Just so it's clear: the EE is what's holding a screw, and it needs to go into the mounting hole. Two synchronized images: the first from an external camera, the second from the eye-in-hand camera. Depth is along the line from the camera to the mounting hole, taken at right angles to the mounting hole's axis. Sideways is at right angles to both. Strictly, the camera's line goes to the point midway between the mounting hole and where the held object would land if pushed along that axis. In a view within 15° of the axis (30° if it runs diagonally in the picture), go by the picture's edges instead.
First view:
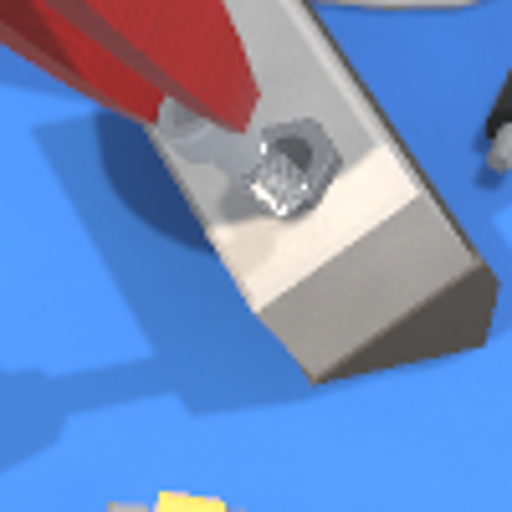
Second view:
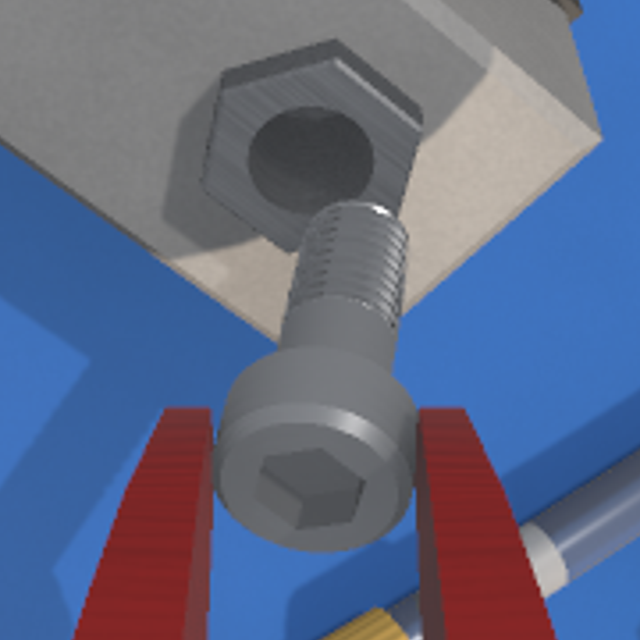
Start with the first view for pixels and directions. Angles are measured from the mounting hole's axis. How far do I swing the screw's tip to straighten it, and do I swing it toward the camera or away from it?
6°, away from the camera
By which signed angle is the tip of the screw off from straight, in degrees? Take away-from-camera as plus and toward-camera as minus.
-6°
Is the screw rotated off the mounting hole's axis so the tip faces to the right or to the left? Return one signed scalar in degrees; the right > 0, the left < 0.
5
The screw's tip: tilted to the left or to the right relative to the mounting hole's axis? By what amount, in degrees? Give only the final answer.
right, 5°
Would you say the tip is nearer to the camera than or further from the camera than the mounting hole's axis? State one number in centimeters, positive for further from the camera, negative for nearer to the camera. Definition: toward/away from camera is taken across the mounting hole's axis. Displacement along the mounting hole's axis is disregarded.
-0.78
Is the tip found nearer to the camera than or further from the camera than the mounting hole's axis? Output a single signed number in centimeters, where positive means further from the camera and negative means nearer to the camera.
-0.78
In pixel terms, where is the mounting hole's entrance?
[284, 161]
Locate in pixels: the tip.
[286, 193]
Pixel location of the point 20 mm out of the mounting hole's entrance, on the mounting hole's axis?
[238, 108]
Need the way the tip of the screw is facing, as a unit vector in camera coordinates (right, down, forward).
[0.57, 0.49, 0.66]
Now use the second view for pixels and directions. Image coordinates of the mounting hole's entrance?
[310, 161]
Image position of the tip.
[357, 242]
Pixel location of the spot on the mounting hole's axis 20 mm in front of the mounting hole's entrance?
[310, 293]
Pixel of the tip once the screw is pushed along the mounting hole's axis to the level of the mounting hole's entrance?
[357, 231]
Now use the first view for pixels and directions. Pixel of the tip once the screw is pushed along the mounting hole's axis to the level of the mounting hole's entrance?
[290, 198]
